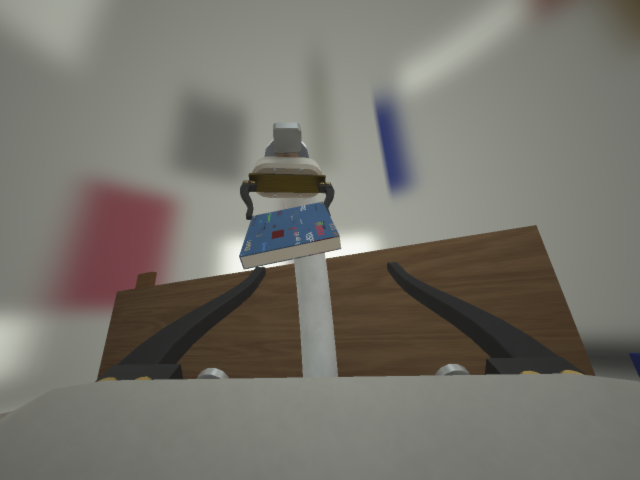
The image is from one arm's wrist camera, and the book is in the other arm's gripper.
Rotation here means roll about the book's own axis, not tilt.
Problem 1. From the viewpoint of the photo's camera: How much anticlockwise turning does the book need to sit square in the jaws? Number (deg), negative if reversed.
-12.7

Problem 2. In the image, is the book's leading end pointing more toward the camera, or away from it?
Toward

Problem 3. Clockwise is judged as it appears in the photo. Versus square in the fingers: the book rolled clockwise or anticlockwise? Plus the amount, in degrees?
12.7° anticlockwise

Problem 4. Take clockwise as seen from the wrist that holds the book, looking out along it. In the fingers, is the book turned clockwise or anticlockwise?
Clockwise

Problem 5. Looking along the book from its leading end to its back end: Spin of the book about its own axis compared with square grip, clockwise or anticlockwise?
Anticlockwise
